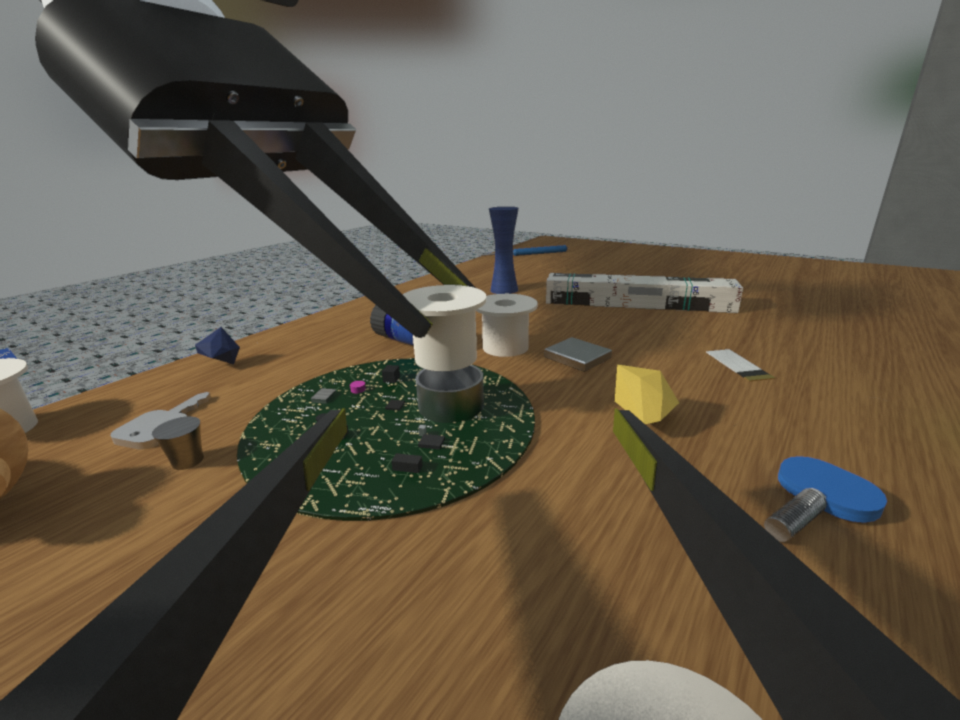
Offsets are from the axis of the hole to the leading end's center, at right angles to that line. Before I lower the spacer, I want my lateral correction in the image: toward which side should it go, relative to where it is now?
The right.

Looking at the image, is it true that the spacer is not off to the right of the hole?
Yes

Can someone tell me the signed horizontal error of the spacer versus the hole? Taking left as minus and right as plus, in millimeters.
-1.0 mm
